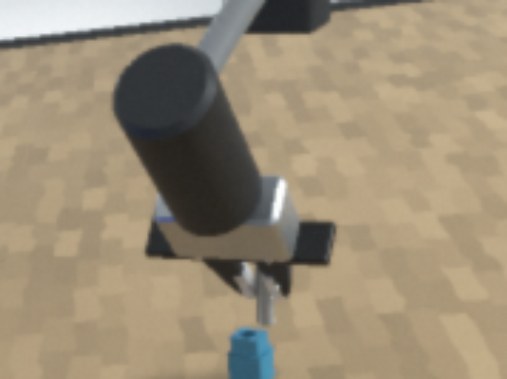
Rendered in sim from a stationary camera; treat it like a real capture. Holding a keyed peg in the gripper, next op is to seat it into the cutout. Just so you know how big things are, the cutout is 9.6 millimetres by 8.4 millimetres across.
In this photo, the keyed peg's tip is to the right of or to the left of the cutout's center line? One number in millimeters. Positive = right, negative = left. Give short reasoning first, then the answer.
Tip at [266, 323], cutout at [248, 333]
Gap along the axis ≈ 6.7 mm
Pushed straight in, it lands at [267, 335]
Its miss has a component of 18.9 px right
Scale that way ≈ 1.98 px/mm
Offset = 18.9 / 1.98 = 9.5 mm
Final answer: 9.5
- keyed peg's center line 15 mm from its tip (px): [265, 294]
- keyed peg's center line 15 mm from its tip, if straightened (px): [265, 295]
